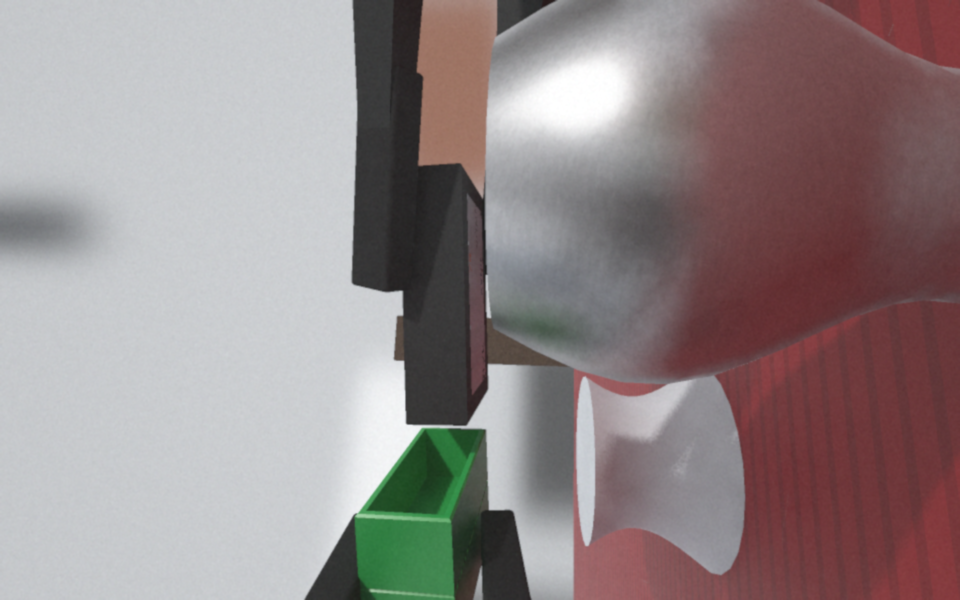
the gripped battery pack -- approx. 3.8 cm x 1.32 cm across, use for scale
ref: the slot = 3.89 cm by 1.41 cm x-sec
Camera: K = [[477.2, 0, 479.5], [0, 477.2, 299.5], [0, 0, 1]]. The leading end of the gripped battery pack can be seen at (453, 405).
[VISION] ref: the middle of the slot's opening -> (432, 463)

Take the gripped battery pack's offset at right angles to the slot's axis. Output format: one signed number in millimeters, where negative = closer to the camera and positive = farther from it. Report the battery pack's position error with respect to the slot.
17.1

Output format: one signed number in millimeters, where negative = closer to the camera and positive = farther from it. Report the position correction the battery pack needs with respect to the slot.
-17.1

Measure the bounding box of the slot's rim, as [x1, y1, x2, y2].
[365, 428, 479, 514]

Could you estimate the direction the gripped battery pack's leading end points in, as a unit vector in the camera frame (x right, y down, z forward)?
[0.02, 1.00, 0.00]

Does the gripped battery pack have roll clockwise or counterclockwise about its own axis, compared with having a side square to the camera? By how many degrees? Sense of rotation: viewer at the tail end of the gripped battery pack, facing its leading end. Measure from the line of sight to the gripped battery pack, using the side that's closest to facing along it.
11.1 degrees clockwise

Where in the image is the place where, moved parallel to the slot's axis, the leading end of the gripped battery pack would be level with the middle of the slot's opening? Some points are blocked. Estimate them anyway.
(454, 432)

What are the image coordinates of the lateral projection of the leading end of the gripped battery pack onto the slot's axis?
(431, 432)

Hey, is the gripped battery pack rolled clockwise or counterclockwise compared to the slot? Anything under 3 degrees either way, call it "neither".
neither

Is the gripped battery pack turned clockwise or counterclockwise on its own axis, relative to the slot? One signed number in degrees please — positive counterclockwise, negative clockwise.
1.4

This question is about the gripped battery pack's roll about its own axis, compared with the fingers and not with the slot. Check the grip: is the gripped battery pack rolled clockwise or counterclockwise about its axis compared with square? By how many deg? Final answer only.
28.7 degrees counterclockwise

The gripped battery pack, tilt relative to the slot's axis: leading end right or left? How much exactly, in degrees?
1.1 degrees left

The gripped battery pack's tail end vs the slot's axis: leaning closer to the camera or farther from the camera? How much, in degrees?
5.3 degrees farther

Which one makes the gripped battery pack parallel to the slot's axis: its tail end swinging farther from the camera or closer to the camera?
closer

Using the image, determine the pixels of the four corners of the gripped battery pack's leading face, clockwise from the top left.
(405, 425), (443, 390), (488, 390), (467, 426)

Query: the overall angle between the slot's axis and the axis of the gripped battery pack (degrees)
5.4
